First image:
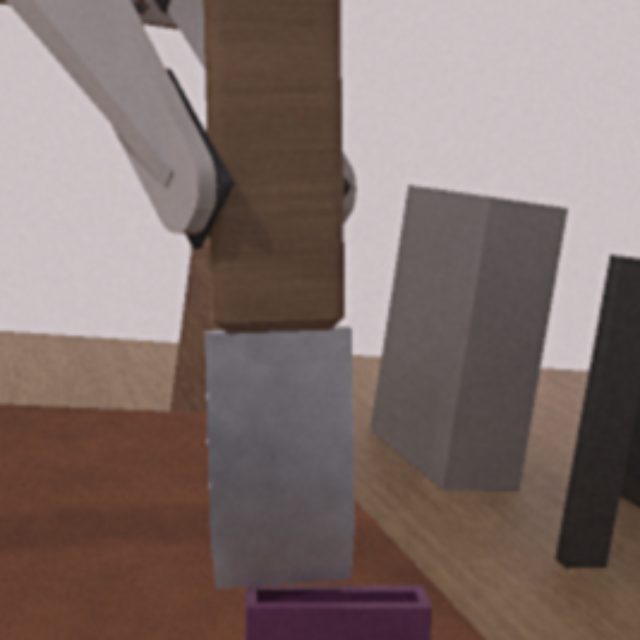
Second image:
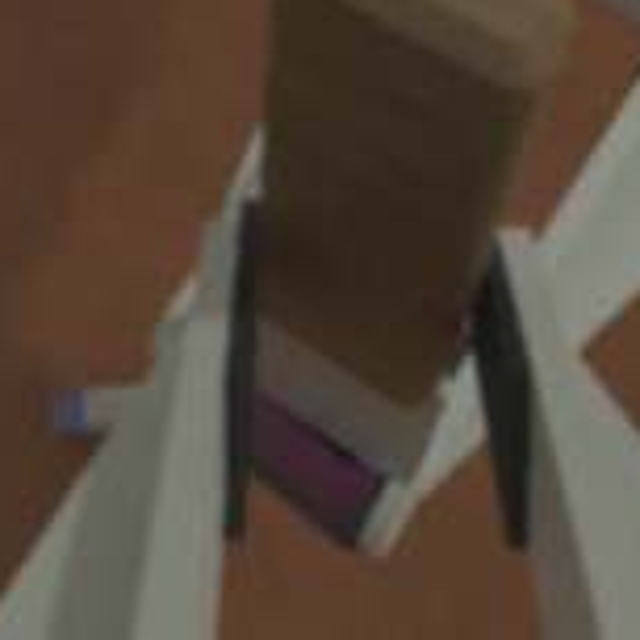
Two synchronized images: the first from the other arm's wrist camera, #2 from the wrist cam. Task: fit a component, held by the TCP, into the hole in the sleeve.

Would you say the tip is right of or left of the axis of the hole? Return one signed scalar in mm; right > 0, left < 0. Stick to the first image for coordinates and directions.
-8
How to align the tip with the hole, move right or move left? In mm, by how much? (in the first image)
right, 8 mm
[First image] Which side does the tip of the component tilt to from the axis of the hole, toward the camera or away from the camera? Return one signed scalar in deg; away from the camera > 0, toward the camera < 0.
1
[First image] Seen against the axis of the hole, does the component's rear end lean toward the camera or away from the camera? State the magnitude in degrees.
toward, 1°
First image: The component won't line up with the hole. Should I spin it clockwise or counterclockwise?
Spin it 5° clockwise.
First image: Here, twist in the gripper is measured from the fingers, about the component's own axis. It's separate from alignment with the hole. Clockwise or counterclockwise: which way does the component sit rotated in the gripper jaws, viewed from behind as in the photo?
Clockwise
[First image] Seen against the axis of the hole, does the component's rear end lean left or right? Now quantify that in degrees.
left, 2°
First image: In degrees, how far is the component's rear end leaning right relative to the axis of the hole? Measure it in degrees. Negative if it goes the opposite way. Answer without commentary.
-2
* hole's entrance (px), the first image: [337, 596]
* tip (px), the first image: [283, 582]
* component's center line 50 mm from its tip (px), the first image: [277, 256]
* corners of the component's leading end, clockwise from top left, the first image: [216, 586], [349, 576], [350, 579], [216, 588]
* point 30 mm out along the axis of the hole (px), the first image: [340, 400]
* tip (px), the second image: [328, 432]
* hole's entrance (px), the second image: [278, 382]
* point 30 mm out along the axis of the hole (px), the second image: [276, 297]
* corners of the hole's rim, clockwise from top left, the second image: [208, 302], [374, 433], [353, 467], [186, 333]
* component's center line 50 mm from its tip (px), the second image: [357, 289]
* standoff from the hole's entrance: 2 mm
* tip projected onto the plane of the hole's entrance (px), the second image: [328, 436]
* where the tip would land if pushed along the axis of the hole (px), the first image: [283, 592]
